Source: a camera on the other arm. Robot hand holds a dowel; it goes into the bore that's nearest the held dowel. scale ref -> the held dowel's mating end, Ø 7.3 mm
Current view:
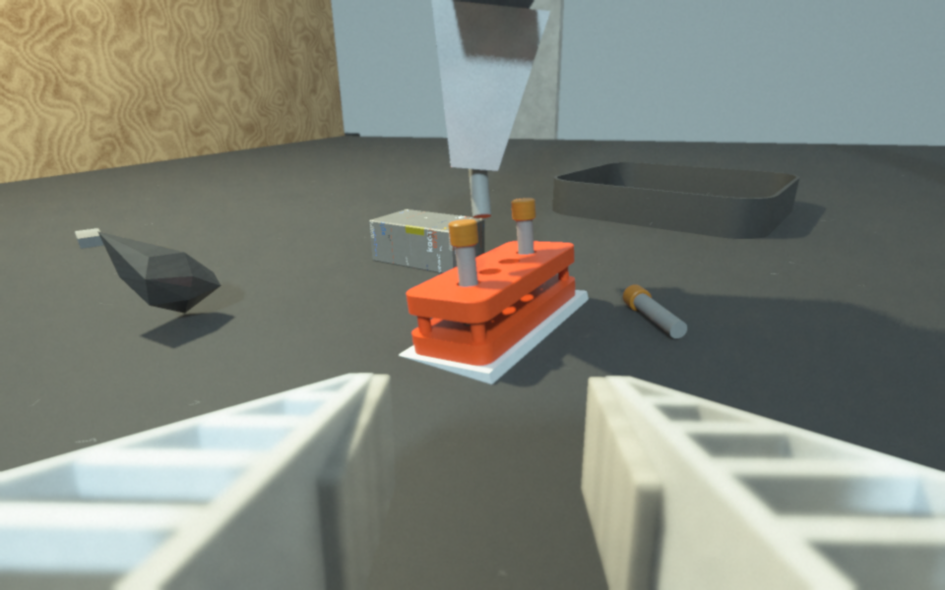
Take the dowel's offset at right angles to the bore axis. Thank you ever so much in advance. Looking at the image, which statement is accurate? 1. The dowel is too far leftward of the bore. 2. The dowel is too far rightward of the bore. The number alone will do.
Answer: 1
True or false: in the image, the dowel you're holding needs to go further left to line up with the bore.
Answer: False
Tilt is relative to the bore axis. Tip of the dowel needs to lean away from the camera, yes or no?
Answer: Yes
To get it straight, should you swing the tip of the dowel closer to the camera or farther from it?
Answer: farther
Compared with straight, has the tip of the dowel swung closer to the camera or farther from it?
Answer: closer
